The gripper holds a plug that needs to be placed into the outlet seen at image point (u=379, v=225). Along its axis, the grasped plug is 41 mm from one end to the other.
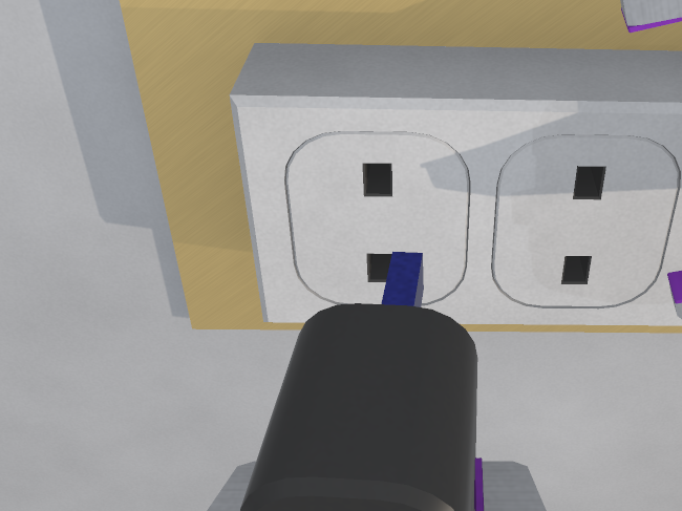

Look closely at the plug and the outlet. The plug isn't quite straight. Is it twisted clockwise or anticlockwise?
anticlockwise
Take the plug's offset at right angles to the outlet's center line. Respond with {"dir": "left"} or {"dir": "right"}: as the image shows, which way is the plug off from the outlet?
{"dir": "right"}
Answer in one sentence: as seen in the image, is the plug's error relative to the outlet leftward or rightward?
Its error is rightward.
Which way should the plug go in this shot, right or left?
It should go left.
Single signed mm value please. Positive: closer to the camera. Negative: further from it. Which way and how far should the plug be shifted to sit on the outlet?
-14
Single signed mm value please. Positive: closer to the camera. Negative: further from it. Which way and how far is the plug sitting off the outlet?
14
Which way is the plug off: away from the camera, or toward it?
toward
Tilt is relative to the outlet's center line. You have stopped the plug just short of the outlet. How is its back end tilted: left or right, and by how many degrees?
Left, 4.8°
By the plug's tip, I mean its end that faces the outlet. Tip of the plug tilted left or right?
Right
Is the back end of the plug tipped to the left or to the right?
left
